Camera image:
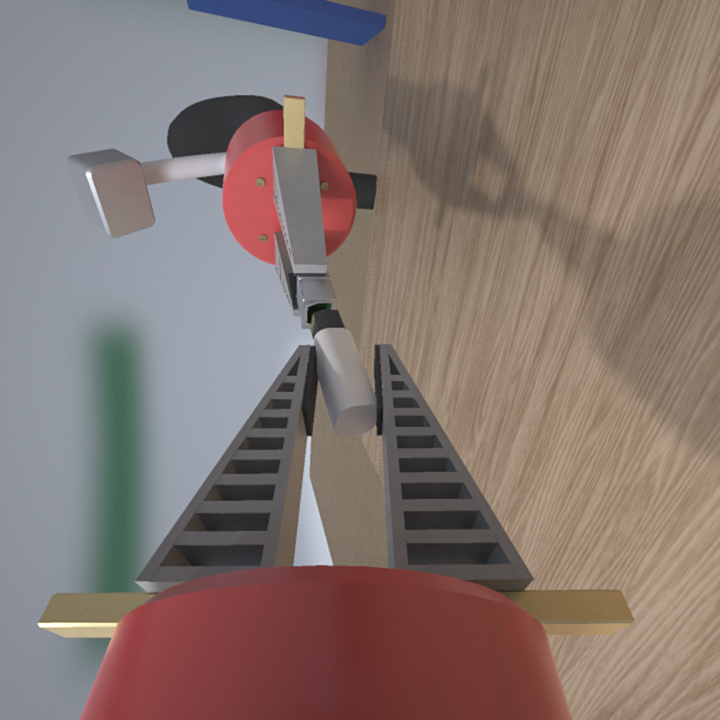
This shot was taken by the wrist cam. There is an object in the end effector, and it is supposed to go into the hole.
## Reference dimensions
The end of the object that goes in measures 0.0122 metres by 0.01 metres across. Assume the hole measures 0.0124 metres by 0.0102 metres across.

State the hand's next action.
Tilt the object's tail end 3.9° left, pivoting on its tip. Turn it 5.2° counterclockwise, as seen from its tail end. Shift the object 0.13 cm left and 0.35 cm away from the camera. Then slide it straight in.

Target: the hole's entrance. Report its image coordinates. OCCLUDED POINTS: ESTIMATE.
(318, 314)

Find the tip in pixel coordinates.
(323, 321)

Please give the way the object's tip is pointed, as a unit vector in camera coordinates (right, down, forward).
[-0.28, -0.70, 0.66]

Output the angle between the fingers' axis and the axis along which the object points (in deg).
16.6°

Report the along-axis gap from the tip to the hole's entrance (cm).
0.87 cm

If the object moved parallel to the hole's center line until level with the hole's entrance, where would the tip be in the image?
(320, 307)

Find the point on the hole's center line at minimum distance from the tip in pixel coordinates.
(321, 327)

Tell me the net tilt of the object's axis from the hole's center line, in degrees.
4.0°
